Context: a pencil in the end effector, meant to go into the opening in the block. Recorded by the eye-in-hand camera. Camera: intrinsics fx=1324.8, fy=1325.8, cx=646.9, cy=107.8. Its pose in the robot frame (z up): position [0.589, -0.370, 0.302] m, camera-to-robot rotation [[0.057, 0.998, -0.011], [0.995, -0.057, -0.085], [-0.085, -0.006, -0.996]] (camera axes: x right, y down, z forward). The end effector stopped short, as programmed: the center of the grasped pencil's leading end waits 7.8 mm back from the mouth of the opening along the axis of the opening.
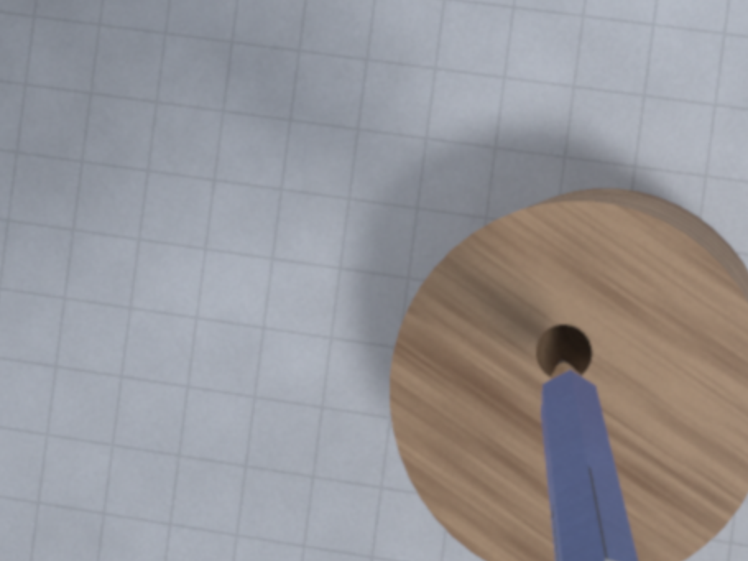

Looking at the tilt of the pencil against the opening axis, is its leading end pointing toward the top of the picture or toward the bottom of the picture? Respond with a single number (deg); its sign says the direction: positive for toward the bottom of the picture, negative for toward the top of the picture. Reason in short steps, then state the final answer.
Leading end at (562, 362)
50 mm back along its center line: (578, 458)
If it were straight, that would be at (512, 424)
The difference has a component of 34.2 px toward the bottom of the picture
At about 6.65 px/mm, that's 34.2 / 6.65 = 5.1 mm
Its back end leans asin(5.1 / 50) = 6° that way, so its leading end points toward the top of the picture
Answer: -6
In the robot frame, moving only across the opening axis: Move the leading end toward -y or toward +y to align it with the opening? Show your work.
Move to the right ≈ -0.8 mm, along [0.06, 1.00, 0.00]
Move toward the bottom of the picture ≈ -0.5 mm, along [1.00, -0.06, 0.00]
y: -0.8 × 1.0 + -0.5 × -0.06 = -0.8 mm
Answer: -y
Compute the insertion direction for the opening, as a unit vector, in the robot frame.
[0.00, 0.00, -1.00]
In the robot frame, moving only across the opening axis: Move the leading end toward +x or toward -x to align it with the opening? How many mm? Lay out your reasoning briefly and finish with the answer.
Move to the right ≈ -0.8 mm, along [0.06, 1.00, 0.00]
Move toward the bottom of the picture ≈ -0.5 mm, along [1.00, -0.06, 0.00]
x: -0.8 × 0.06 + -0.5 × 1.0 = -0.5 mm
Answer: 0.5 mm -x
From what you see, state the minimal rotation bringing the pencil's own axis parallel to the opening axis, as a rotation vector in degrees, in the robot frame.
[11, -7, 0]
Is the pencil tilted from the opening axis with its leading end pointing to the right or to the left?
left
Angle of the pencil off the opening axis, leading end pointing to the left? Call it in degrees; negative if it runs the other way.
+11
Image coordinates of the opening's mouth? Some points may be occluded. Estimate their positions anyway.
(564, 352)
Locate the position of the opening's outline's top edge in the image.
(564, 324)
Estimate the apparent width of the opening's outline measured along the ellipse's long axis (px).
57
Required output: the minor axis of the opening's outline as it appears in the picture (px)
56
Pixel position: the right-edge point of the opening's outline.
(592, 353)
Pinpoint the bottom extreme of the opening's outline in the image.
(564, 381)
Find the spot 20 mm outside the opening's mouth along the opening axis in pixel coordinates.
(547, 372)
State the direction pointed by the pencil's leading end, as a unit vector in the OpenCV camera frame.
[-0.11, -0.10, 0.99]
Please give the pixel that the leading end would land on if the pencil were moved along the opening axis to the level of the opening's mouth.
(568, 355)
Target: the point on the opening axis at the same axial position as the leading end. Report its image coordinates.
(557, 360)
